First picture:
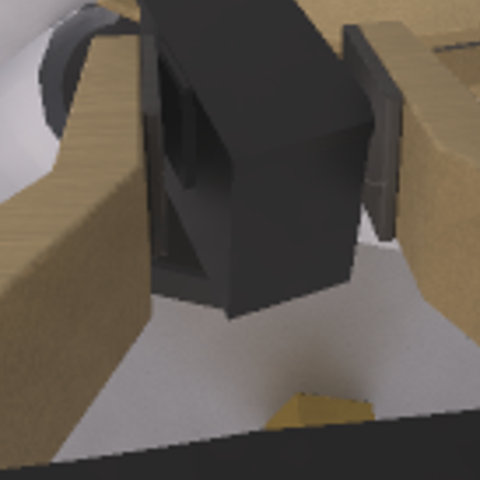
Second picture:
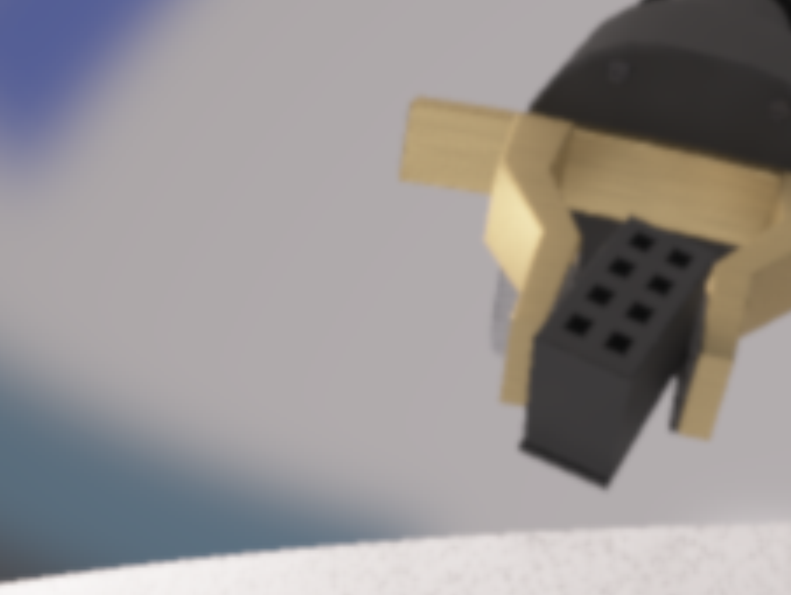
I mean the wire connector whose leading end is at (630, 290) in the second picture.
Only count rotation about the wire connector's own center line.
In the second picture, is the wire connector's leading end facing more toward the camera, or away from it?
Toward

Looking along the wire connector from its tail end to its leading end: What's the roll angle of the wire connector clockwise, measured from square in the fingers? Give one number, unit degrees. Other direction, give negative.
-16.6

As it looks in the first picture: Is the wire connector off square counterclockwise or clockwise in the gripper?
Counterclockwise

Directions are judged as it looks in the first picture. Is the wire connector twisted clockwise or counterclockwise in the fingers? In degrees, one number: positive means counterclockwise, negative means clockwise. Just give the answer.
16.6

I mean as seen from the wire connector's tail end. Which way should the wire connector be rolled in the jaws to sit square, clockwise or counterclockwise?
Clockwise
